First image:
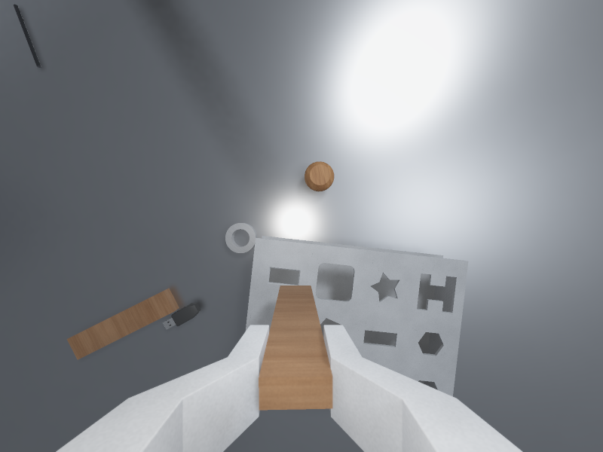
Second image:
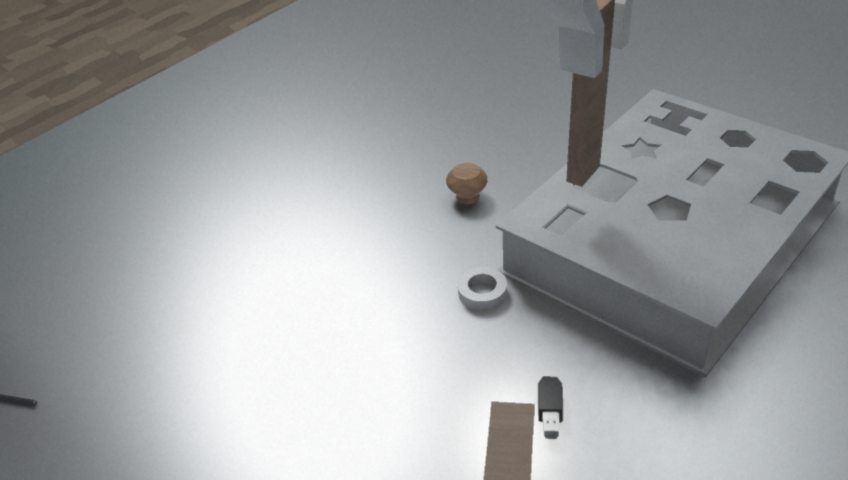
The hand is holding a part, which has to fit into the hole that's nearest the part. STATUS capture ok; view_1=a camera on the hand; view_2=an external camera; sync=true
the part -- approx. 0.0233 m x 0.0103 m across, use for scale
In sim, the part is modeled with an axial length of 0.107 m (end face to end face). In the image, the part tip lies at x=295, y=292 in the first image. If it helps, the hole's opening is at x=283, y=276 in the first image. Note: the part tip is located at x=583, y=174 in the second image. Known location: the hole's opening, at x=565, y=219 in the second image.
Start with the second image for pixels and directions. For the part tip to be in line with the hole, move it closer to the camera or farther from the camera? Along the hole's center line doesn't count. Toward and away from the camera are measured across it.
closer
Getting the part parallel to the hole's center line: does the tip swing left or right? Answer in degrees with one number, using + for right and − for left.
1
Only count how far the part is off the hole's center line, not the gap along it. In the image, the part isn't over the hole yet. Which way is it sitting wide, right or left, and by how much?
Right, 9.3 mm
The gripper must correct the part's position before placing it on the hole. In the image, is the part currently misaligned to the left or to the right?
To the right
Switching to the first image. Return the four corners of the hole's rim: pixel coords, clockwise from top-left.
x=270, y=268, x=299, y=271, x=297, y=285, x=268, y=282
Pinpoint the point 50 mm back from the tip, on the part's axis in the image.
x=295, y=319
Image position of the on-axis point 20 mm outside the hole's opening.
x=282, y=282
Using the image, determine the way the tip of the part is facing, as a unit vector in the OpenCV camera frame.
[-0.03, -0.02, 1.00]
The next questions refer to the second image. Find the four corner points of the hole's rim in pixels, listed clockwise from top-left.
x=544, y=227, x=568, y=205, x=585, y=212, x=562, y=234
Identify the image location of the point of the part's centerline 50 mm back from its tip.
x=588, y=100
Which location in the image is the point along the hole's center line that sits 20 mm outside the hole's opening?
x=566, y=193
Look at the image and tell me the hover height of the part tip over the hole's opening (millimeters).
29.4 mm
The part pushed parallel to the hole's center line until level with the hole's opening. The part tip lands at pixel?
x=581, y=212
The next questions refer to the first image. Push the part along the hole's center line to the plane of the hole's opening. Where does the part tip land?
x=296, y=282
